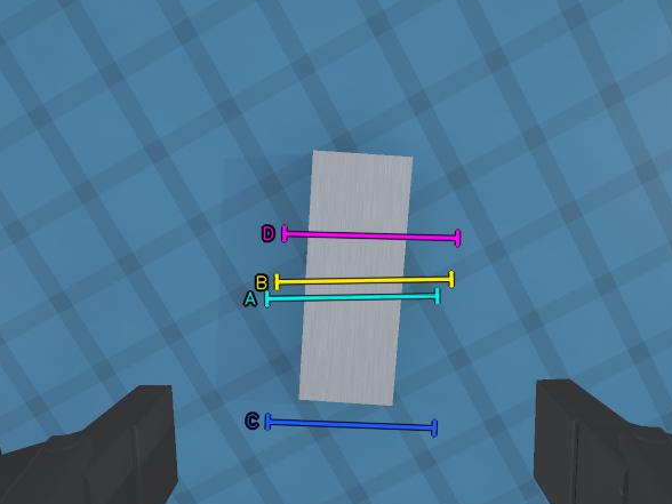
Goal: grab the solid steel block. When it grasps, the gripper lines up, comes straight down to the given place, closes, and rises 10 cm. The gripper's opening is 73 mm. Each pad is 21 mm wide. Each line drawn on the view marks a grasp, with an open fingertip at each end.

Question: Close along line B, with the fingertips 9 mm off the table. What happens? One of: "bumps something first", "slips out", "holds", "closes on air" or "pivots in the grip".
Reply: holds
